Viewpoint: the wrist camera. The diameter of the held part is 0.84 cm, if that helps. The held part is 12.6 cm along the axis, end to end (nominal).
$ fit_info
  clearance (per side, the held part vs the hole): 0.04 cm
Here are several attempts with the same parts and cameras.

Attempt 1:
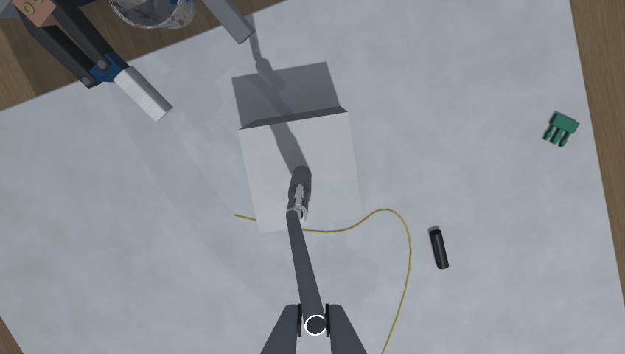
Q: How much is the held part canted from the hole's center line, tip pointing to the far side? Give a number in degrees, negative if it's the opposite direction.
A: +1
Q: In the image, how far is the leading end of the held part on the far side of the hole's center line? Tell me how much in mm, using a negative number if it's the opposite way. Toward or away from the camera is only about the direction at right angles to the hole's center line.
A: -2.2
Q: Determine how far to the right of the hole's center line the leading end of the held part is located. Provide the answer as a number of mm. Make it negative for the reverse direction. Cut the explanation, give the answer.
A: -3.3
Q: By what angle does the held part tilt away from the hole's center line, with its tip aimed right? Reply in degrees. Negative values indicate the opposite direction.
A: -7

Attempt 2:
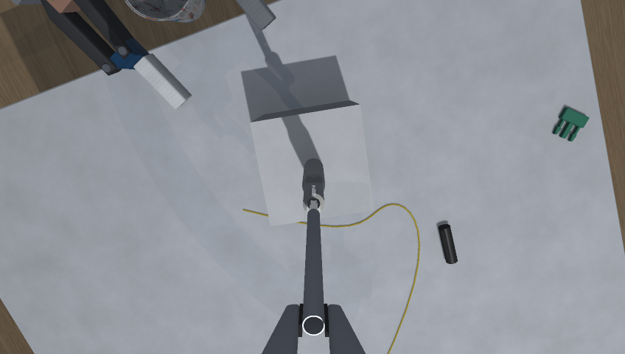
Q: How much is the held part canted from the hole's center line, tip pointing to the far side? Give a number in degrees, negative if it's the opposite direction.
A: 0
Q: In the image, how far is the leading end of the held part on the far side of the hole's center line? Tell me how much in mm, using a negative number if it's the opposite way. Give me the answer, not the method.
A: +3.9
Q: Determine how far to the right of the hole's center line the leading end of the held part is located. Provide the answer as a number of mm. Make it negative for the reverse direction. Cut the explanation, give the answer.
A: 0.0
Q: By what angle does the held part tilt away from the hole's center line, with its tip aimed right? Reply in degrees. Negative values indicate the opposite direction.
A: 0

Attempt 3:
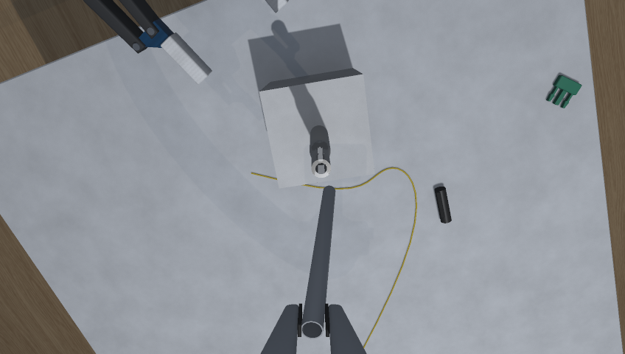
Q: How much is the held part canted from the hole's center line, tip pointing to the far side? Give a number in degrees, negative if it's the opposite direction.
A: -3
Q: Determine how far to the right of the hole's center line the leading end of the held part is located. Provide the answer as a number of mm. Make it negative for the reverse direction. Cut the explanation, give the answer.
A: +4.5
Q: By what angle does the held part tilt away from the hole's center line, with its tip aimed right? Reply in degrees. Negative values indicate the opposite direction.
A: +5

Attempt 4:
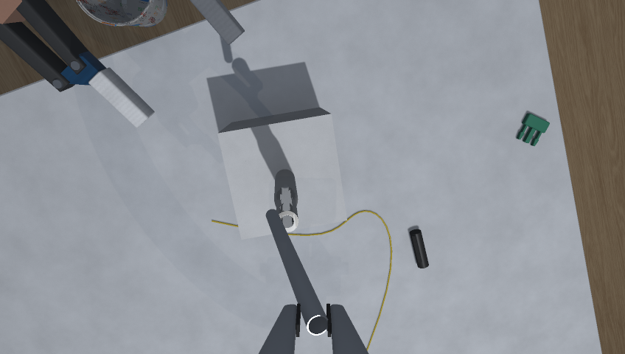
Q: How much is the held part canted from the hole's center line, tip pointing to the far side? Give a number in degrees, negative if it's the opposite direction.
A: 0
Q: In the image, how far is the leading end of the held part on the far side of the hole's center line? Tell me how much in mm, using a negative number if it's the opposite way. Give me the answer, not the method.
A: -5.5
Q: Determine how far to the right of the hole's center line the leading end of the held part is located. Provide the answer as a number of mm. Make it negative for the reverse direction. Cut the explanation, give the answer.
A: -10.4
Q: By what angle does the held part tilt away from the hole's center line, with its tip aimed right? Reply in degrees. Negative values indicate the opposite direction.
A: -9

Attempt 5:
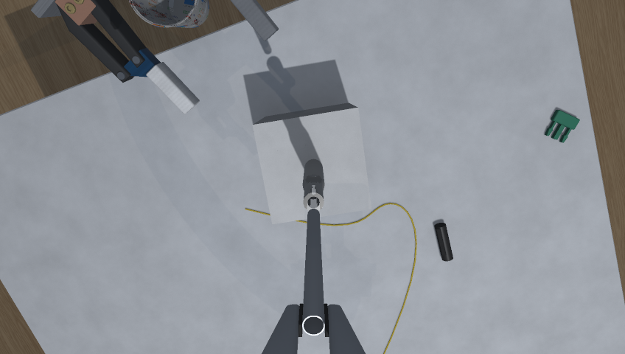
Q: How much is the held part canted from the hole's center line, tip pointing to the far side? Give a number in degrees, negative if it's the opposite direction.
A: 0
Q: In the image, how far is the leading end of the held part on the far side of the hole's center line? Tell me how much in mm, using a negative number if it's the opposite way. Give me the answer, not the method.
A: 0.0
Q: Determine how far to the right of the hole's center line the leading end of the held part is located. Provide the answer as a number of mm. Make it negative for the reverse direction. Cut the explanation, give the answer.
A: 0.0
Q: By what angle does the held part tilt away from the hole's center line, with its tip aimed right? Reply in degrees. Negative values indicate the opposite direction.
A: 0
